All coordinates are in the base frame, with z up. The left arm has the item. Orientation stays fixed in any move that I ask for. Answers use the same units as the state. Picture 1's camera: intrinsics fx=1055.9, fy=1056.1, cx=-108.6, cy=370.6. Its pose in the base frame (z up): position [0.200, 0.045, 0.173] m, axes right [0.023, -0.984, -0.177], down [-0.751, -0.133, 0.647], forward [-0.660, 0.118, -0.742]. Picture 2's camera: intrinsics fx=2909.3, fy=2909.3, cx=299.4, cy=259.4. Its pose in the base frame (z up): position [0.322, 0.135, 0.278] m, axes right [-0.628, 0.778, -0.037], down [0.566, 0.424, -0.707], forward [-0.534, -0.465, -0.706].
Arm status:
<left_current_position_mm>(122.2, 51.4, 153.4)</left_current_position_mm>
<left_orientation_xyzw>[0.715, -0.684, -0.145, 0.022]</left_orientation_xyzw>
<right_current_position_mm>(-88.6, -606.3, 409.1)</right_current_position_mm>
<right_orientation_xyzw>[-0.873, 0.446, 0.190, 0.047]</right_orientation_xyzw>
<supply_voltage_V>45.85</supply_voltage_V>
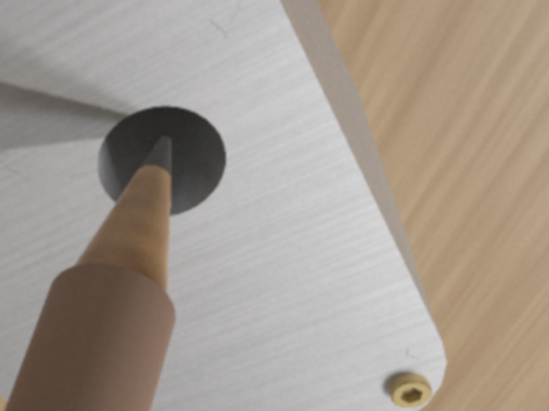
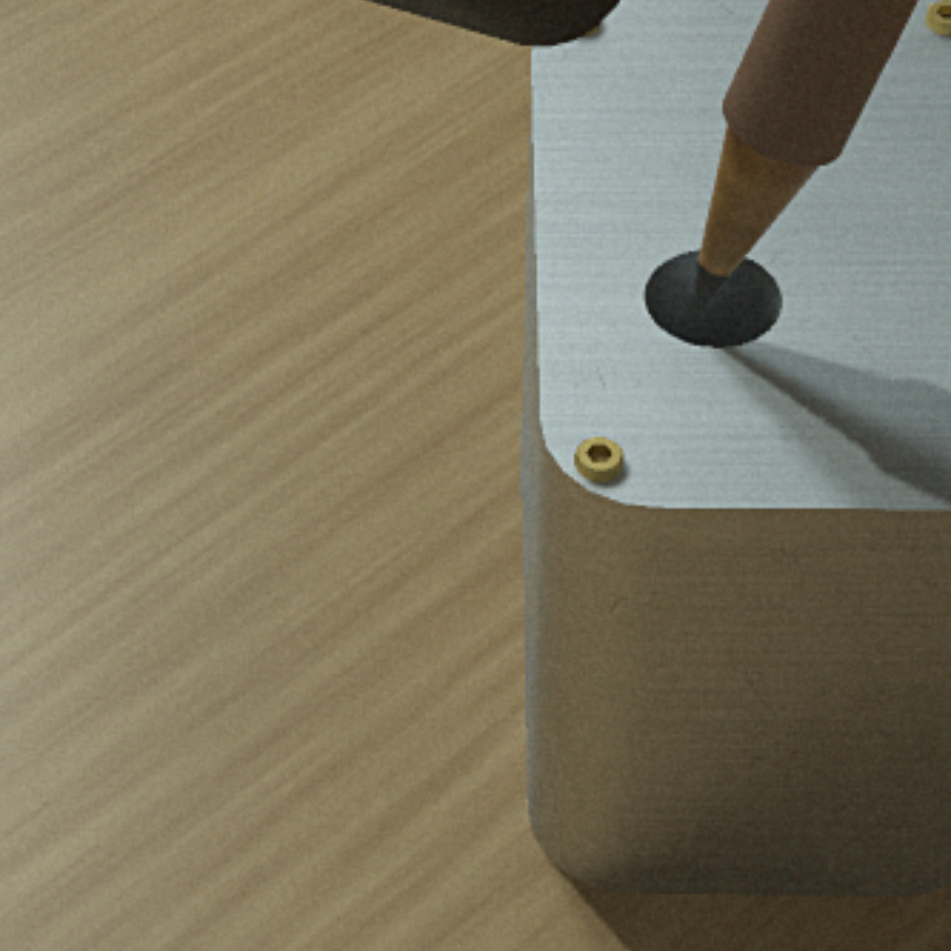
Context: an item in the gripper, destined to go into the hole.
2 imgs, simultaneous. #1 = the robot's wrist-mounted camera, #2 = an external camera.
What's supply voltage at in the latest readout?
45.85 V
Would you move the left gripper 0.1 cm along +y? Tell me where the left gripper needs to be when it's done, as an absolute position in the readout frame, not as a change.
(122.2, 52.4, 153.4)
